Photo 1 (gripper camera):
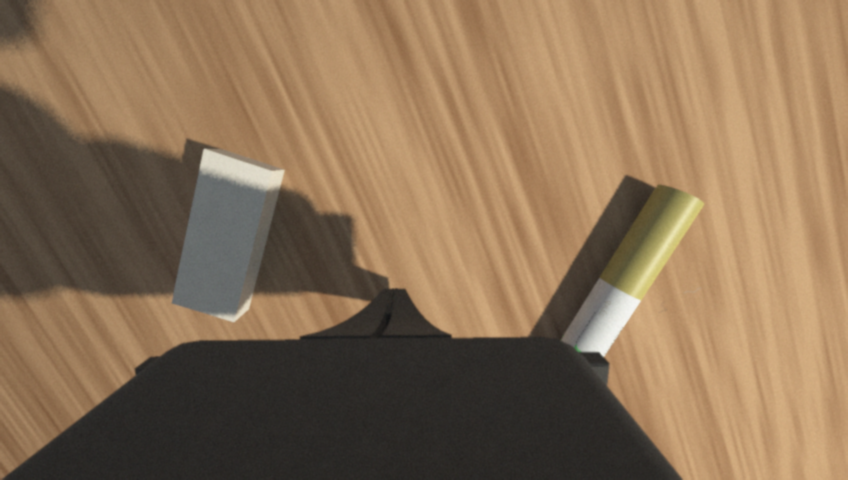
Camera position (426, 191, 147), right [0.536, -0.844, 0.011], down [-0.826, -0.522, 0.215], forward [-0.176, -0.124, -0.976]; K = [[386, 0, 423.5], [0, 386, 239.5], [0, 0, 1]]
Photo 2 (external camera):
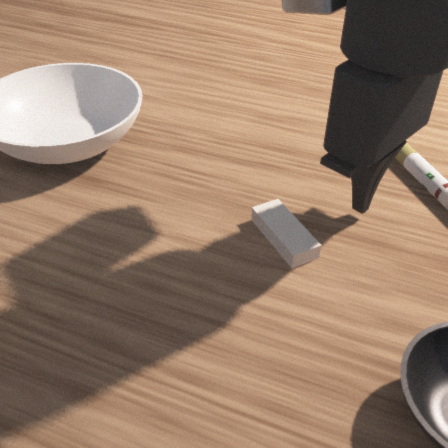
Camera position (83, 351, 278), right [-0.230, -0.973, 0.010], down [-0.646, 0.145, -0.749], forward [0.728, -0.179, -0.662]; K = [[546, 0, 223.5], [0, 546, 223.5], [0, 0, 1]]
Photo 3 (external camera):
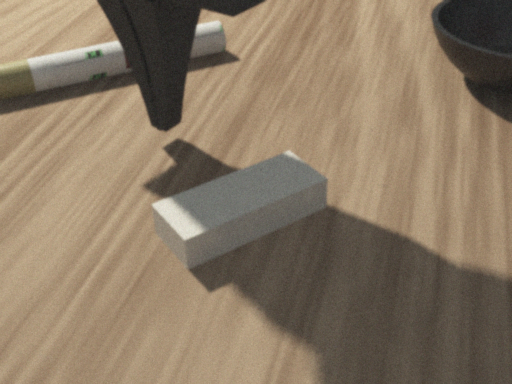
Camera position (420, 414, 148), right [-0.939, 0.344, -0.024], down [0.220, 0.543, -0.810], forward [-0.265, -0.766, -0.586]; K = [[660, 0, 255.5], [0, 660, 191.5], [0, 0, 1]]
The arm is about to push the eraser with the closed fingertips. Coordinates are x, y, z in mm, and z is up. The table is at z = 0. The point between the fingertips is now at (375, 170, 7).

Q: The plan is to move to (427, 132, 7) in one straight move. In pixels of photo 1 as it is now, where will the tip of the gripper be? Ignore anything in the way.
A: (555, 239)

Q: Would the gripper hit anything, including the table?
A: No

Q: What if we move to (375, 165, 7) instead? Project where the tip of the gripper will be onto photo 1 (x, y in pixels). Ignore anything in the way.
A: (405, 306)

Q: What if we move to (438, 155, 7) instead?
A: (523, 180)

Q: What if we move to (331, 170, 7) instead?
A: (338, 385)

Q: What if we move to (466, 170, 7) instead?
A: (534, 87)
